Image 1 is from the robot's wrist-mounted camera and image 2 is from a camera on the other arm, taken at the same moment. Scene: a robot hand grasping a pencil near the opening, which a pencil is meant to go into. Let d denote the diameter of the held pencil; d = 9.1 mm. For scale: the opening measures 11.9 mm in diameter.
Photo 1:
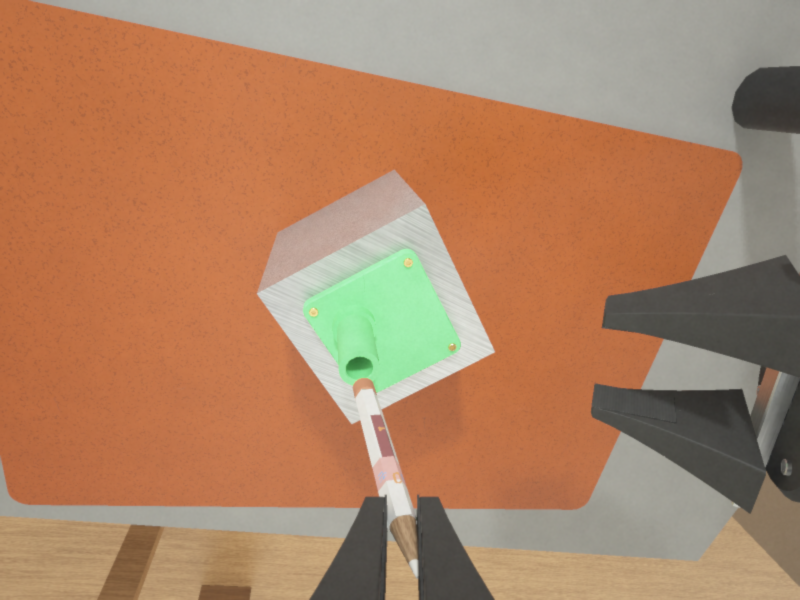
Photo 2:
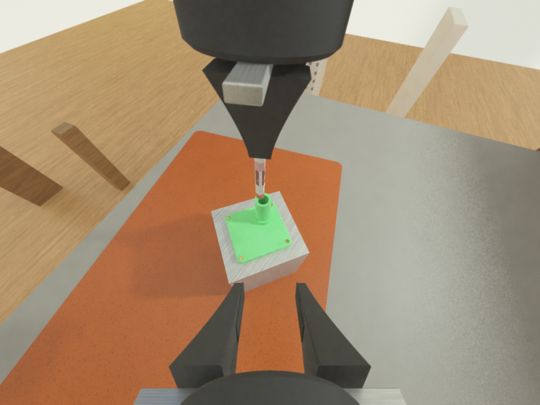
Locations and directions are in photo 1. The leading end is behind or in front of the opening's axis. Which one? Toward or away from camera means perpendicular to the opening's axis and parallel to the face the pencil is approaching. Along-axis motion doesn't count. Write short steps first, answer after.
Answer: Photo 1: leading end at (362, 385), opening at (359, 368)
Photo 2: leading end at (260, 195), opening at (263, 199)
Let g be the gap along the axis, d the offset away from photo 1's camera, and s the offset to the right in photo 1
s ≈ 0.5 mm
In photo 1 it looks 7.1 mm out along the axis: 0.54 g + 0.84 d = 7.1
In photo 2 it looks -3.1 mm across the axis (right is positive): -1.0 d - 0.04 s = -3.1
Solving: g = 8.4 mm, d = 3.1 mm
=> behind

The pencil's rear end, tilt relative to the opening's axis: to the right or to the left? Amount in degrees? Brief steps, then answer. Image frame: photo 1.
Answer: Leading end at (362, 385)
50 mm back along its center line: (387, 470)
If it were straight, that would be at (374, 474)
The difference has a component of 13.3 px to the right
At about 3.09 px/mm, that's 13.3 / 3.09 = 4.3 mm
Its rear end leans asin(4.3 / 50) = 5° that way, so its leading end points to the left
=> right, 5°

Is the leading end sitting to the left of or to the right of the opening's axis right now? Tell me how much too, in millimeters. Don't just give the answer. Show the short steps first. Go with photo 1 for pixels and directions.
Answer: Leading end at (362, 385), opening at (359, 368)
Gap along the axis ≈ 8.3 mm
Pushed straight in, it lands at (361, 374)
Its miss has a component of 1.2 px to the right
Scale that way ≈ 2.3 px/mm
Offset = 1.2 / 2.3 = 0.5 mm
=> right, 0.5 mm
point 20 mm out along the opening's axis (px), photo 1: (362, 396)
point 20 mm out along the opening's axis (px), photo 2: (263, 188)
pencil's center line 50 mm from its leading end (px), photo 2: (260, 166)
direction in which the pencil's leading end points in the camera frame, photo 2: [-0.05, 0.44, 0.89]
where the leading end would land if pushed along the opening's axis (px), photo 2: (260, 199)

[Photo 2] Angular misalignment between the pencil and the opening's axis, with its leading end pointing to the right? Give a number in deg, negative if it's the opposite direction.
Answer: -1
